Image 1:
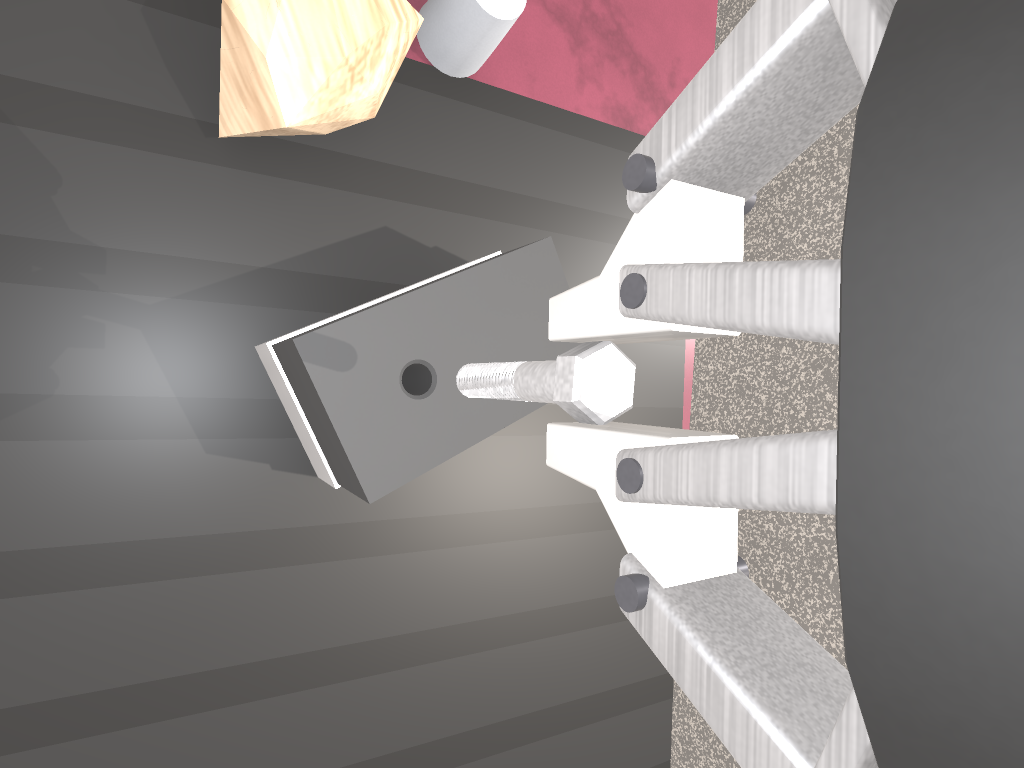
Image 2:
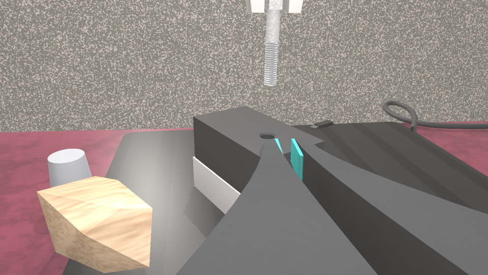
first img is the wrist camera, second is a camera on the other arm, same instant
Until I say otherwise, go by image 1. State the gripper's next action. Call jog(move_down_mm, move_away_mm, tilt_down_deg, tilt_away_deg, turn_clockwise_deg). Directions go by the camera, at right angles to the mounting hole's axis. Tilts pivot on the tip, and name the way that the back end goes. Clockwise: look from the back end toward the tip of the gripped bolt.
jog(0.0, 0.4, 0, 0, 0)
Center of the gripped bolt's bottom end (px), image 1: [471, 380]
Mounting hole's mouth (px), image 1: [418, 379]
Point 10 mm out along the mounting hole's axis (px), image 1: [432, 379]
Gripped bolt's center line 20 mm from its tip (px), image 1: [515, 381]
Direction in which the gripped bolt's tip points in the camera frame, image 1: [-0.51, -0.01, 0.86]
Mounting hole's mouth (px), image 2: [267, 135]
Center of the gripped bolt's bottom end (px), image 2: [270, 84]
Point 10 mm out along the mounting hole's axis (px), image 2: [268, 121]
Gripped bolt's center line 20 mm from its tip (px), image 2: [271, 51]
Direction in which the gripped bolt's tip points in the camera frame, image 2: [-0.02, 0.92, 0.39]
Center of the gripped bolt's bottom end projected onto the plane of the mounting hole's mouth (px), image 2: [267, 135]
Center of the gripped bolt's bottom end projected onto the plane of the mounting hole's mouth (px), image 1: [417, 379]
